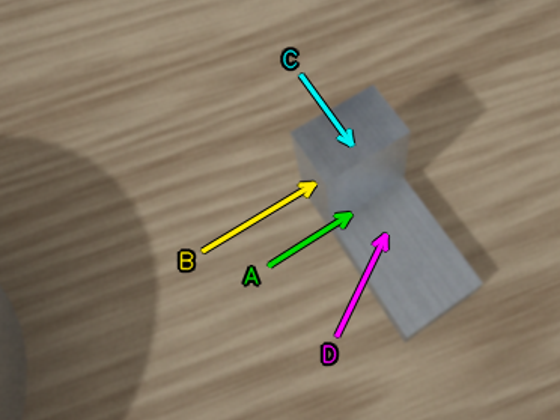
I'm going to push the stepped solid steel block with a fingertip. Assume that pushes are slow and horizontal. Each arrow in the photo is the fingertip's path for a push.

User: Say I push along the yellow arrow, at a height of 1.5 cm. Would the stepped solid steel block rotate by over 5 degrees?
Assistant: Yes.
